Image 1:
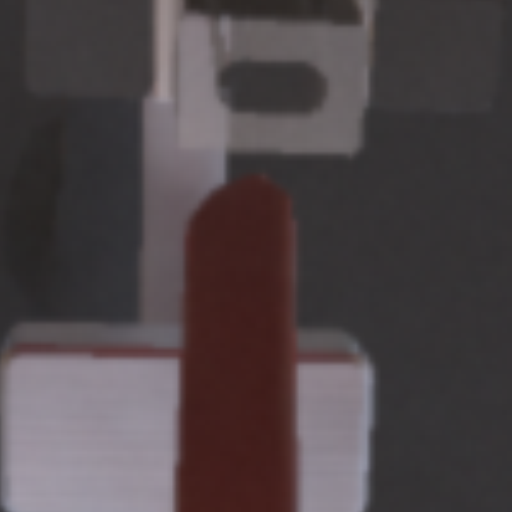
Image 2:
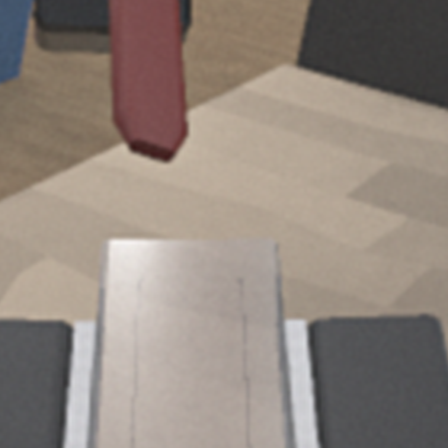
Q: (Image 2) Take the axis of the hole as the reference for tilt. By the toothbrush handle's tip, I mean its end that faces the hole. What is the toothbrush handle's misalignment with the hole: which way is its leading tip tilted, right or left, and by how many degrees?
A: Right, 3 degrees
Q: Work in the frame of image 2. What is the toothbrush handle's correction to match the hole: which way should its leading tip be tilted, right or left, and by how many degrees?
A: Left, 3 degrees
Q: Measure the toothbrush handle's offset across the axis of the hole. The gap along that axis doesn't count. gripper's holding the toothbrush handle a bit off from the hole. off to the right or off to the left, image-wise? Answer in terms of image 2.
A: to the left
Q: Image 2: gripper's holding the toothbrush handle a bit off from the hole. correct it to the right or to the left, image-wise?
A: to the right
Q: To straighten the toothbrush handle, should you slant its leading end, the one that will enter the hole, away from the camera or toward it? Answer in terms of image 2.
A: toward
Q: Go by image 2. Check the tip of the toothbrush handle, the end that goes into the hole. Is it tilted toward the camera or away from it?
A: Away from it
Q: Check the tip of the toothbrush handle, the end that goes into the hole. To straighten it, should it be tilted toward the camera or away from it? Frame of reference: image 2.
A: Toward the camera
